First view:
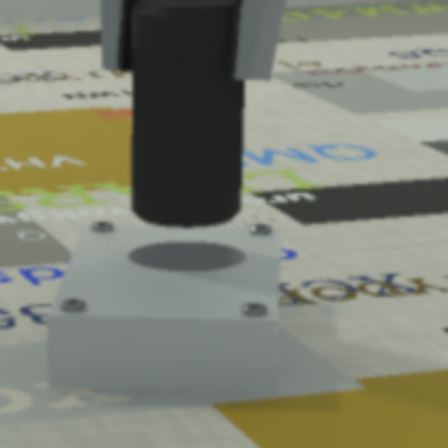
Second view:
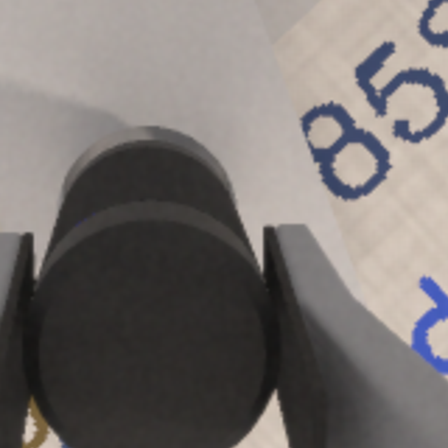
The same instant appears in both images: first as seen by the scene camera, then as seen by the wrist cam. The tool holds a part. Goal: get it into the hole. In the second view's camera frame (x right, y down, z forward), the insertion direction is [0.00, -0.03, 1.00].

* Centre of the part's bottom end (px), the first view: (186, 216)
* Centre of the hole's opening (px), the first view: (187, 256)
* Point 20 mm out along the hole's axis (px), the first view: (188, 178)
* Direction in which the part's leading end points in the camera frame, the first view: [0.01, 0.92, 0.40]
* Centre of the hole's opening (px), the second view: (147, 215)
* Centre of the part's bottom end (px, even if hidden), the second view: (147, 225)
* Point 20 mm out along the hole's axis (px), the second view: (148, 249)
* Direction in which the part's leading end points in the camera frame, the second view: [0.00, -0.03, 1.00]
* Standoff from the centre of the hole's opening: 10.4 mm
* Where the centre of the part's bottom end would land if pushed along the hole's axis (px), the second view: (147, 209)
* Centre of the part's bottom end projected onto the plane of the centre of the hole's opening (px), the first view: (185, 257)

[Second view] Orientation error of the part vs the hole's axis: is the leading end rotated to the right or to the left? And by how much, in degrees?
Left, 0.1°

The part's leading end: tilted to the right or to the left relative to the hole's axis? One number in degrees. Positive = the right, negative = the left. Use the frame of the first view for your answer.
0.1

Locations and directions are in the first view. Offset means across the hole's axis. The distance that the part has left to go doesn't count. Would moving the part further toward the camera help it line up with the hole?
No

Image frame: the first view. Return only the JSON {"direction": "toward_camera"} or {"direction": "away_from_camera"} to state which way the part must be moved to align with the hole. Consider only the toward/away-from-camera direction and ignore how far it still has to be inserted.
{"direction": "away_from_camera"}
